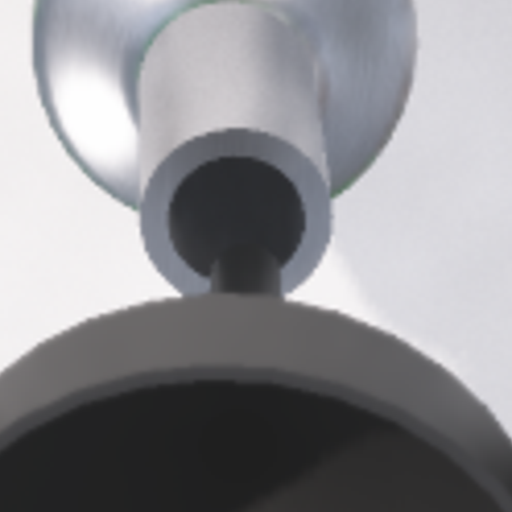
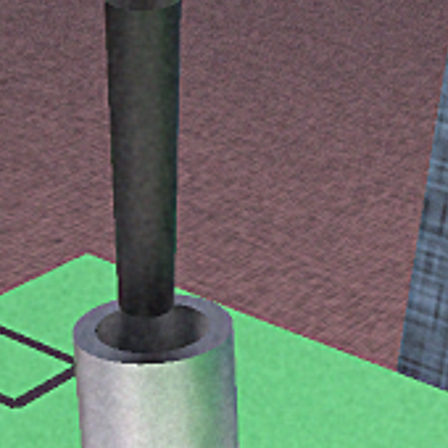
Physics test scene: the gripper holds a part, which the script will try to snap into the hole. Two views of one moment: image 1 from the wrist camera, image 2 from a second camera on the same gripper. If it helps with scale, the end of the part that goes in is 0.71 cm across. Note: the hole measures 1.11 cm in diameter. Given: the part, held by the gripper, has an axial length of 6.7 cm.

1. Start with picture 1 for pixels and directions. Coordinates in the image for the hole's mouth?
(236, 221)
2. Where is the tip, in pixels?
(246, 276)
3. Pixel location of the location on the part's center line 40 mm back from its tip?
(235, 492)
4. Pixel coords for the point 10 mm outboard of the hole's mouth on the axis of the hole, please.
(240, 284)
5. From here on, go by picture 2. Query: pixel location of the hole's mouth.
(152, 327)
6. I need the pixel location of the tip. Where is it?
(146, 302)
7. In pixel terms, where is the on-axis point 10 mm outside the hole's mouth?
(146, 230)
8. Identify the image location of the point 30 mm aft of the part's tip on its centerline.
(142, 23)
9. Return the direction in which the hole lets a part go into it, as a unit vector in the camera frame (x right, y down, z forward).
[0.05, 0.96, 0.28]
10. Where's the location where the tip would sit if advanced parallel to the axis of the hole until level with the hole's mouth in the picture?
(146, 307)
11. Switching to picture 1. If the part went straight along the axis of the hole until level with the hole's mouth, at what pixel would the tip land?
(246, 273)
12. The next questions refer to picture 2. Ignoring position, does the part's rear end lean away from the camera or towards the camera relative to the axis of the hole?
Towards
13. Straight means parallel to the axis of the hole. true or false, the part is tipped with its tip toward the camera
false
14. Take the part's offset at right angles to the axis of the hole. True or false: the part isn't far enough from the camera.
False
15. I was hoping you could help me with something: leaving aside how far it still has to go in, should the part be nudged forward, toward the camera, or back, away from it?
forward
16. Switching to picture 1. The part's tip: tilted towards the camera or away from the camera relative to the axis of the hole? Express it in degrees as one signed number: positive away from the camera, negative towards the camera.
8.7
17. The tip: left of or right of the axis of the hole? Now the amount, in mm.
Right, 0.5 mm
